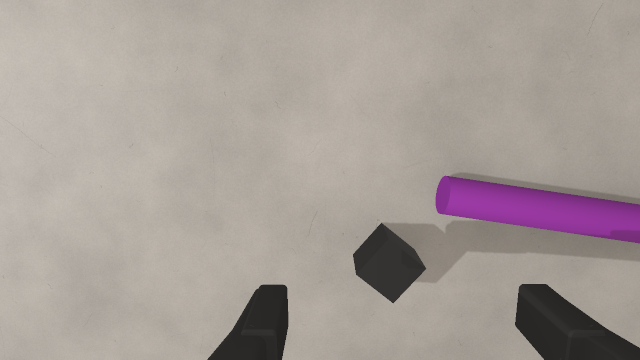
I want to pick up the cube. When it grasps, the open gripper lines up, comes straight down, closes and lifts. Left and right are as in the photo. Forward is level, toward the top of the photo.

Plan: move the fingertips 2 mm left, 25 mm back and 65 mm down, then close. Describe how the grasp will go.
A finger catches its edge, and pushes it aside.
